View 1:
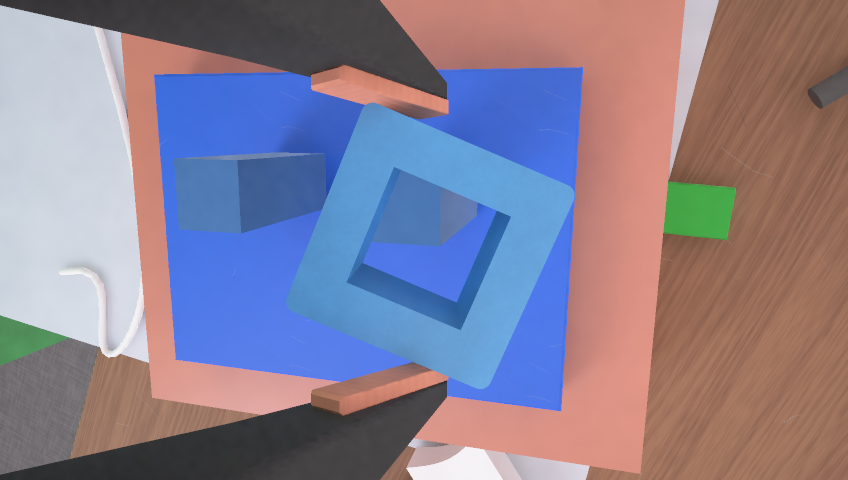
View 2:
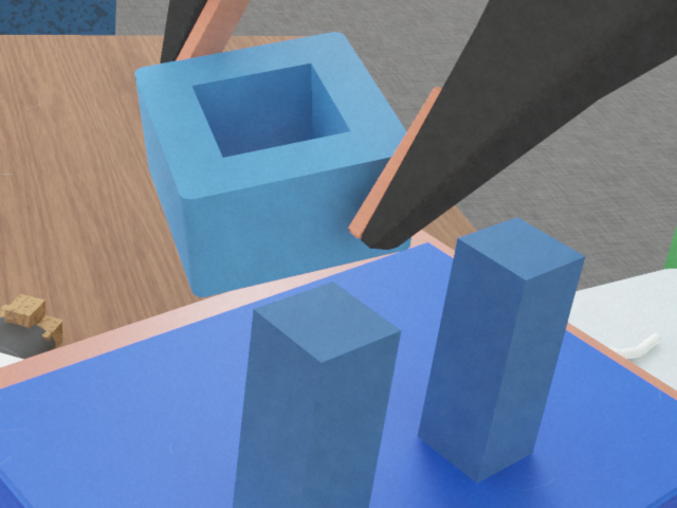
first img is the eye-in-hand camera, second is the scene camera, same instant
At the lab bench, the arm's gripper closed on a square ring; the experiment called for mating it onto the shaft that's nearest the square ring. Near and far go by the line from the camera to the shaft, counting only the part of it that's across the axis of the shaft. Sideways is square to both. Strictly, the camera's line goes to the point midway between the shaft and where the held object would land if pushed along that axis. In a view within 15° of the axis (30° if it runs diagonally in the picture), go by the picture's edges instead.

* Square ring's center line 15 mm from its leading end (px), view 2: [270, 128]
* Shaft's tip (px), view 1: [401, 204]
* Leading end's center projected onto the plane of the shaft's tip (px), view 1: [456, 217]
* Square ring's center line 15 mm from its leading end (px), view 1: [428, 246]
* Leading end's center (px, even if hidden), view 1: [429, 236]
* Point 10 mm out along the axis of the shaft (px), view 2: [334, 271]
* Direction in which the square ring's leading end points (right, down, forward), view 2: [0.01, 0.74, 0.67]
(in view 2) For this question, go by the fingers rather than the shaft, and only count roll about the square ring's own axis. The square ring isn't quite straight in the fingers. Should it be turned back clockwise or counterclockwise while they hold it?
It should be turned back counterclockwise, 23 degrees.
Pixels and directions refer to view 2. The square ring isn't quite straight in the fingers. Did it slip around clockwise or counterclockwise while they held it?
It slipped around clockwise, 23 degrees.
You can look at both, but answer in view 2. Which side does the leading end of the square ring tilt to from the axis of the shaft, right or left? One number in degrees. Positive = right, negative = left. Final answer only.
7
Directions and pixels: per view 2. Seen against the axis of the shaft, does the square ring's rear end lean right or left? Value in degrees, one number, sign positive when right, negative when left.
-7
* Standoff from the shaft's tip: 25.1 mm
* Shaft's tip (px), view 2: [327, 319]
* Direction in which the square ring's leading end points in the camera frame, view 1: [0.02, -0.12, 0.99]
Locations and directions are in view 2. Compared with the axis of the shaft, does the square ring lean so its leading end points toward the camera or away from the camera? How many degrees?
Away, 12°
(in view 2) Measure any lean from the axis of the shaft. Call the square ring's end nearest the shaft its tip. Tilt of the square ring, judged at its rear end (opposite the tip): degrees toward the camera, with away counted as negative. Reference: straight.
12°
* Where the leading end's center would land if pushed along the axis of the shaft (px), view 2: [260, 335]
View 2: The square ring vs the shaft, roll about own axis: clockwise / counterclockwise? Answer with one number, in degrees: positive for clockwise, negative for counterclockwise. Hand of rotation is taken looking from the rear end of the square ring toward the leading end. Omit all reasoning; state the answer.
22
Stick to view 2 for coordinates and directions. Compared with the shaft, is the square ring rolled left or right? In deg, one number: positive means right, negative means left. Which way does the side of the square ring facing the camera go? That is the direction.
-22
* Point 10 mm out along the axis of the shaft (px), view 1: [388, 210]
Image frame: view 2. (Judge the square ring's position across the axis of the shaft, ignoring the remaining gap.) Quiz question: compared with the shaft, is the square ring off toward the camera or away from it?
Toward it
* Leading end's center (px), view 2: [274, 205]
